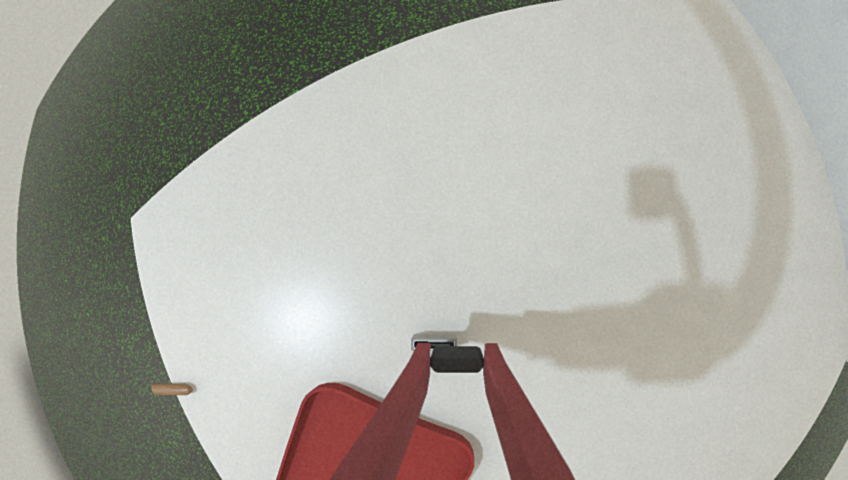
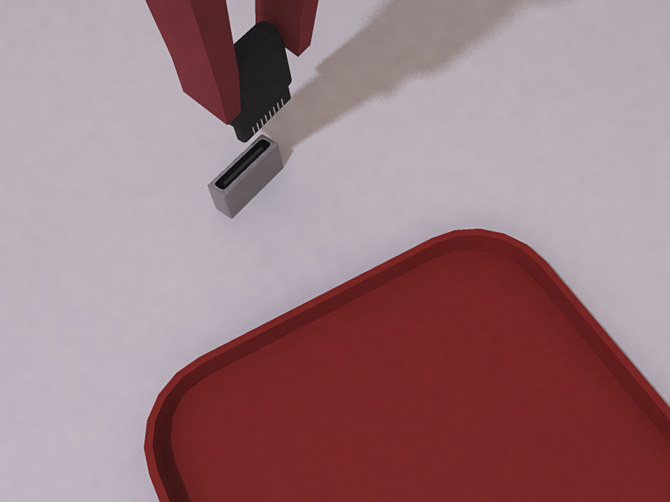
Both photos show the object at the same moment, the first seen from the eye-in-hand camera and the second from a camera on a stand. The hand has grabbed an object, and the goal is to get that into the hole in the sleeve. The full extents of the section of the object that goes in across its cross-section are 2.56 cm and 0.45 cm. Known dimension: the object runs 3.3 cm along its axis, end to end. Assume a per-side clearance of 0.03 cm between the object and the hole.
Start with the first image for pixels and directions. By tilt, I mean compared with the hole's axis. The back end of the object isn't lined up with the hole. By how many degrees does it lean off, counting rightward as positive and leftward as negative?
-2°

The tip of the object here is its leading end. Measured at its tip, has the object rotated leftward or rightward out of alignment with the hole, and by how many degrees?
Rightward, 2°

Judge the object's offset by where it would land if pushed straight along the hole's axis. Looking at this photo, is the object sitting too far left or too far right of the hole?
It's sitting too far right.

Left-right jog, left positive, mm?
14.4 mm

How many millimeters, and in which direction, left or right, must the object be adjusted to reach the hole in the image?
14.4 mm, left
